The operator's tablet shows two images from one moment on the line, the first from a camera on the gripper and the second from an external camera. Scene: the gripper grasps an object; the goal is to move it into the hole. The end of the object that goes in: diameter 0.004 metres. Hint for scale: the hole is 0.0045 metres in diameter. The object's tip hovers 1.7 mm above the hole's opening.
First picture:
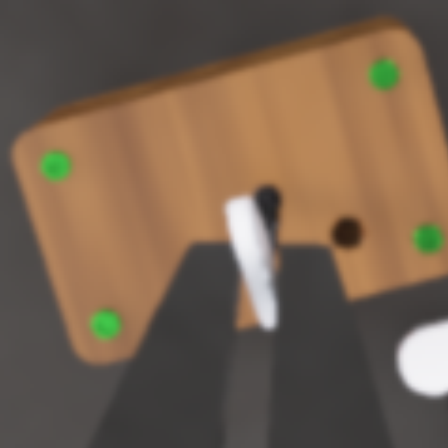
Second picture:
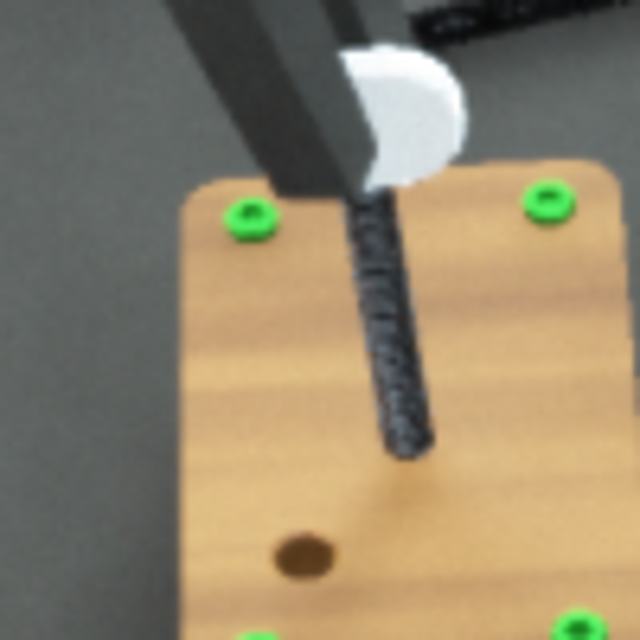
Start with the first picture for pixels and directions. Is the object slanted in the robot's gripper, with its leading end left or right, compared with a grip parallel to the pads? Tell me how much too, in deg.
0°
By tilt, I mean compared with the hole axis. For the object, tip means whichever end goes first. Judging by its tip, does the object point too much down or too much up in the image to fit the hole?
up
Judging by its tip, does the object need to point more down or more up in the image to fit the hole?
down
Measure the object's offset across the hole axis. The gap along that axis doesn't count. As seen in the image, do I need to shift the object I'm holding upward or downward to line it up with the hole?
downward
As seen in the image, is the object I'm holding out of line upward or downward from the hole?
upward
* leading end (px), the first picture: (267, 197)
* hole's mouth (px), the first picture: (347, 233)
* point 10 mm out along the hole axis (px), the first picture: (349, 252)
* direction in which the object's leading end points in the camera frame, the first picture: [0.04, -0.22, 0.97]
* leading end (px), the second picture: (409, 443)
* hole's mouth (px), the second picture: (304, 555)
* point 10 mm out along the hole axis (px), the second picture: (288, 457)
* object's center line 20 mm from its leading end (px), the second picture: (375, 240)
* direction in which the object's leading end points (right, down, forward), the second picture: [0.00, 0.58, 0.81]
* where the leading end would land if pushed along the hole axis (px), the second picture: (411, 460)
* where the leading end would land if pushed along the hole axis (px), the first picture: (267, 195)
